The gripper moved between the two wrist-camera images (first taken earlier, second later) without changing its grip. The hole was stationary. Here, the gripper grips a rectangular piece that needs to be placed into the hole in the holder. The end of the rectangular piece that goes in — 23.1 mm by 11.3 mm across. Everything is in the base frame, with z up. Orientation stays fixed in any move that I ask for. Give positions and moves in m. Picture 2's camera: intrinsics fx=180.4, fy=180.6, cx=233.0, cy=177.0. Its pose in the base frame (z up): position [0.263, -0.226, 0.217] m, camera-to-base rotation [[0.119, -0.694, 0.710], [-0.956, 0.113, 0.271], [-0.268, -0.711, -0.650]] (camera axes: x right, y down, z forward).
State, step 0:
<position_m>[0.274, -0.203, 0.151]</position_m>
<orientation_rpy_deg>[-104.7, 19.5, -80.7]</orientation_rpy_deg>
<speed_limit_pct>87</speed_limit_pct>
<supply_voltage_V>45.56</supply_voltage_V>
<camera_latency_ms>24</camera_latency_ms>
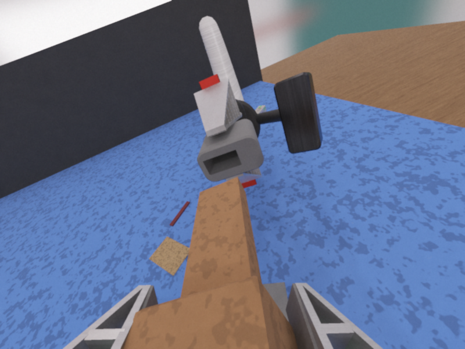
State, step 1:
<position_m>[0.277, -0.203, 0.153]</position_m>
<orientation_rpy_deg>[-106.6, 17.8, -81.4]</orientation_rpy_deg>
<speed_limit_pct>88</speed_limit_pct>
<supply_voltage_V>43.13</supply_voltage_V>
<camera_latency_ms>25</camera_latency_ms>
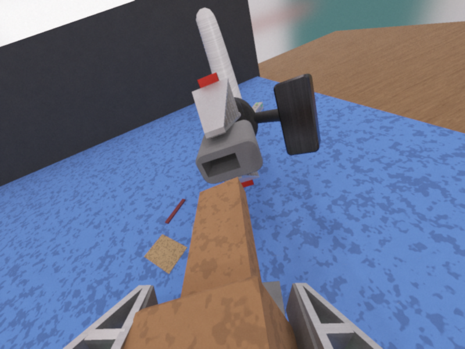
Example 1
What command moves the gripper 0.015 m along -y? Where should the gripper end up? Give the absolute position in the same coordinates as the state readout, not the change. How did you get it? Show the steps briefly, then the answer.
Now at [0.277, -0.203, 0.153]
Move by [0.000, -0.015, 0.000]
x: 0.277 + 0.000 = 0.277
y: -0.203 - 0.015 = -0.218
z: 0.153 + 0.000 = 0.153
Answer: [0.277, -0.218, 0.153]
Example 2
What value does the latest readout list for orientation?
[-106.6, 17.8, -81.4]
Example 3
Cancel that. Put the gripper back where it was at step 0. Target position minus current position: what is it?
[-0.003, 0.000, -0.002]
